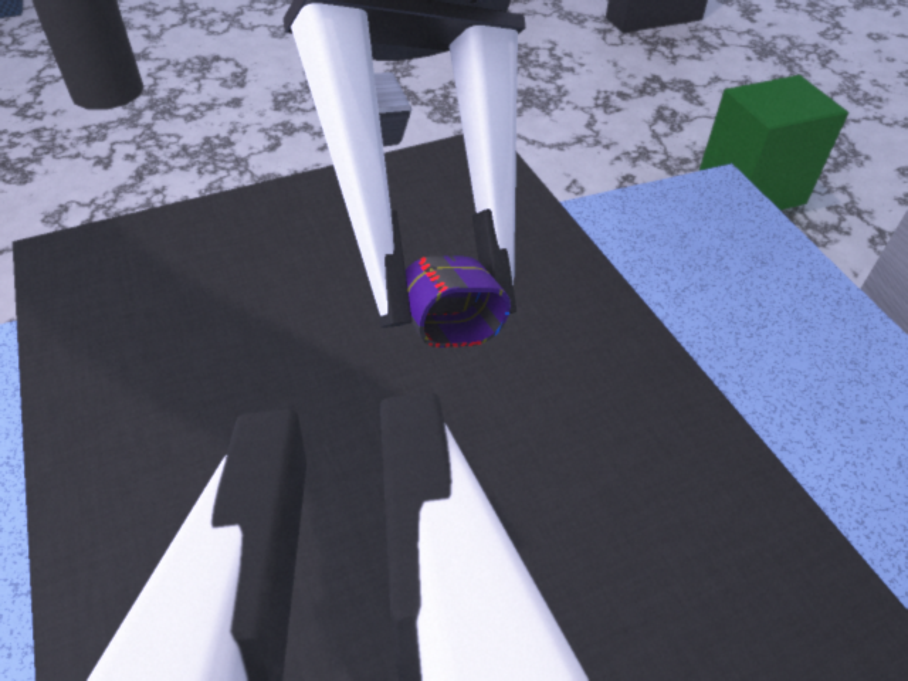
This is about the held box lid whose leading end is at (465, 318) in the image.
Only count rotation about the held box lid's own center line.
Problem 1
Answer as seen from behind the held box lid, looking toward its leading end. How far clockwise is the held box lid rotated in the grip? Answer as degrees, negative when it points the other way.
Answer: -2
